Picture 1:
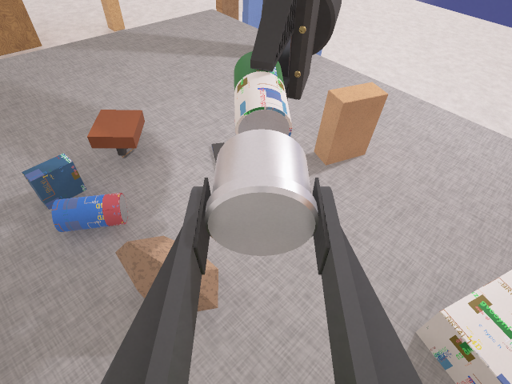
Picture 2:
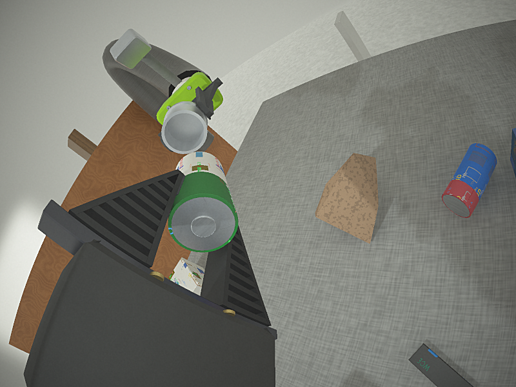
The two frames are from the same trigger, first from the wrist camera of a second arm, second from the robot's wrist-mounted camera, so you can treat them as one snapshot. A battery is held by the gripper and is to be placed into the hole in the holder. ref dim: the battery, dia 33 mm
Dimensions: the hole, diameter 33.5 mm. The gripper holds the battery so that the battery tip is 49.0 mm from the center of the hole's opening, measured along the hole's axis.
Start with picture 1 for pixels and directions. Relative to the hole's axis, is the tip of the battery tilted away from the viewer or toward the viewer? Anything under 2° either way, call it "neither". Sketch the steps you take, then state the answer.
Tip at (263,131)
50 mm back along its center line: (258,82)
If it were straight, that would be at (263,86)
The difference has a component of 3.9 px toward the viewer
At about 1.37 px/mm, that's 3.9 / 1.37 = 2.8 mm
Its tail end leans asin(2.8 / 50) = 3° that way, so its tip points away from the viewer
Answer: Away
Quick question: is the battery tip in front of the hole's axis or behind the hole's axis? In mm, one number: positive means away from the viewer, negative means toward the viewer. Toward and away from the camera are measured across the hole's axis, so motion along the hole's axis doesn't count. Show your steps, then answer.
Picture 1: tip at (263,131), hole at (261,166)
Picture 2: tip at (199,174), hole at (184,132)
Let g be the gap along the axis, d the offset away from picture 1's camera, and s the offset to the right in picture 1
s ≈ 1.2 mm
In picture 1 it looks 20.0 mm out along the axis: 0.68 g - 0.73 d = 20.0
In picture 2 it looks 26.6 mm out along the axis: 0.31 g + 0.57 d + 0.76 s = 26.6
Solving: g = 49.1 mm, d = 18.4 mm
Answer: +18.4
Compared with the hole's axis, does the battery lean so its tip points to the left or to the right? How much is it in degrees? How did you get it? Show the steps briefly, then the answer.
Tip at (263,131)
50 mm back along its center line: (258,82)
If it were straight, that would be at (263,86)
The difference has a component of 4.8 px to the left
At about 1.48 px/mm, that's 4.8 / 1.48 = 3.2 mm
Its tail end leans asin(3.2 / 50) = 4° that way, so its tip points to the right
Answer: Right, 4°
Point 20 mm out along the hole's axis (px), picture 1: (261,137)
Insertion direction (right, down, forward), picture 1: [0.00, 0.76, -0.66]
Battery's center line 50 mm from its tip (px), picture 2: (202,213)
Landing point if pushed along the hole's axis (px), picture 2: (198,148)
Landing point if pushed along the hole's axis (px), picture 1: (264,194)
